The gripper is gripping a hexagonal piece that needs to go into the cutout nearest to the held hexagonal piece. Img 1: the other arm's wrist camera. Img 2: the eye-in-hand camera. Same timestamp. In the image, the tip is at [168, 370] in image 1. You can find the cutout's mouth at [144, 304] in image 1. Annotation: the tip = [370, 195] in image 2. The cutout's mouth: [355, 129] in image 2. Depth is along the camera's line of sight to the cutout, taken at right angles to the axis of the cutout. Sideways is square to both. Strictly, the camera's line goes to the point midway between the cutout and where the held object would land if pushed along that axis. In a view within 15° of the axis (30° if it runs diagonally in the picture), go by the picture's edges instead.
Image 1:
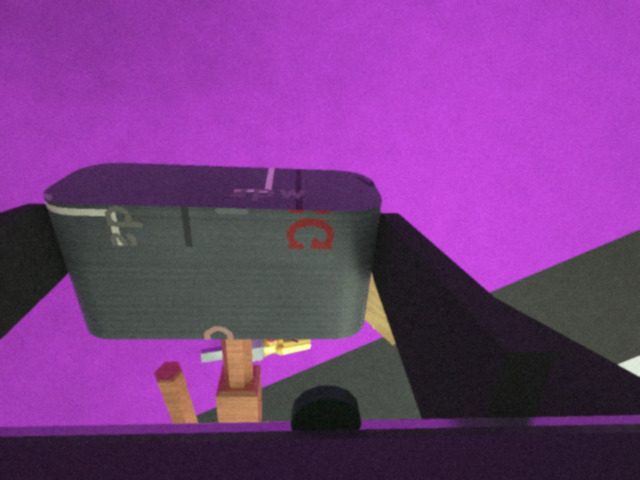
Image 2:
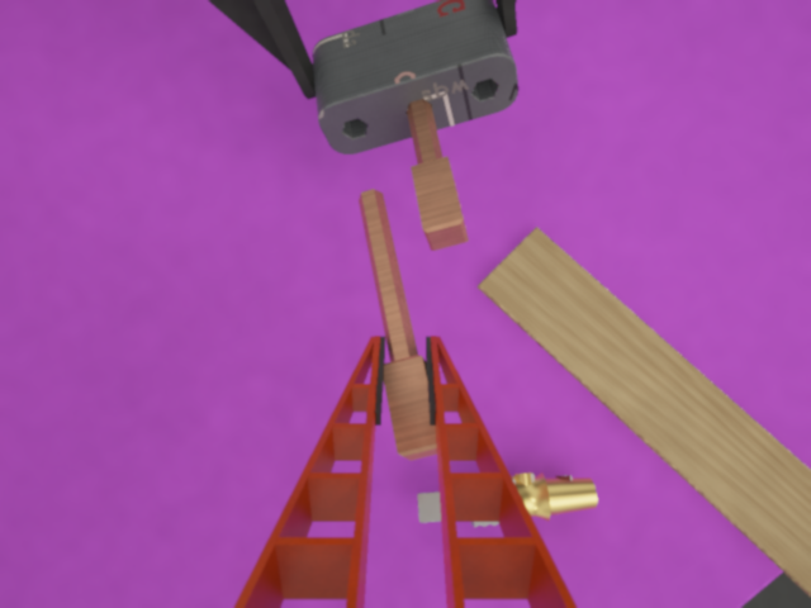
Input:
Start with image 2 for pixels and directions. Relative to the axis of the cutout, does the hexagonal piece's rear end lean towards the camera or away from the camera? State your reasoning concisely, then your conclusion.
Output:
If it were straight, the hexagonal piece would be seen about 50° from end-on
It's seen about 56° from end-on
Its rear end leans 56 - 50 = 6° away from the camera, so its tip points towards the camera
Answer: Away

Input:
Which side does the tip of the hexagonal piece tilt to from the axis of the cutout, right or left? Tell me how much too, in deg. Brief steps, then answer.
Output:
Tip at [370, 195]
50 mm back along its center line: [400, 340]
If it were straight, that would be at [390, 335]
The difference has a component of 9.7 px right
At about 3.58 px/mm, that's 9.7 / 3.58 = 2.7 mm
Its rear end leans asin(2.7 / 50) = 3° that way, so its tip points left
Answer: Left, 3 degrees

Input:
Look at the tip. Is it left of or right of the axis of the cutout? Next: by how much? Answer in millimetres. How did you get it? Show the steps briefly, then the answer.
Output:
Tip at [370, 195], cutout at [355, 129]
Gap along the axis ≈ 27.0 mm
Pushed straight in, it lands at [361, 134]
Its miss has a component of 5.4 px right
Scale that way ≈ 2.97 px/mm
Offset = 5.4 / 2.97 = 1.8 mm
Answer: Right, 1.8 mm

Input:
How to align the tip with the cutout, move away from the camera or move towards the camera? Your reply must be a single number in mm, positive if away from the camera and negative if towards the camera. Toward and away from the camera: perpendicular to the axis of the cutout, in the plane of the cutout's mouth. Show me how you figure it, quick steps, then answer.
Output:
Image 2: tip at [370, 195], cutout at [355, 129]
Image 1: tip at [168, 370], cutout at [144, 304]
Let g be the gap along the axis, d the offset away from image 2's camera, and s the offset to the right in image 2
s ≈ 1.8 mm
In image 2 it looks 20.4 mm out along the axis: 0.69 g + 0.72 d = 20.4
In image 1 it looks 20.5 mm out along the axis: 0.81 g - 0.58 d + 0.14 s = 20.5
Solving: g = 26.9 mm, d = 2.6 mm
Answer: -2.6

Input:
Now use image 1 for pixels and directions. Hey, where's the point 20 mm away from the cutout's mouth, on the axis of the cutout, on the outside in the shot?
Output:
[156, 361]

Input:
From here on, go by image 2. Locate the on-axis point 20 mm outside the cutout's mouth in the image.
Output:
[361, 174]

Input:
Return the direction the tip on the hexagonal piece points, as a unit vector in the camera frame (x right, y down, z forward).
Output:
[-0.20, -0.90, 0.40]

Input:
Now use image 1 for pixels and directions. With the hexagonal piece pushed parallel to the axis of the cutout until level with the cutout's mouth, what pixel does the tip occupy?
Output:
[153, 297]
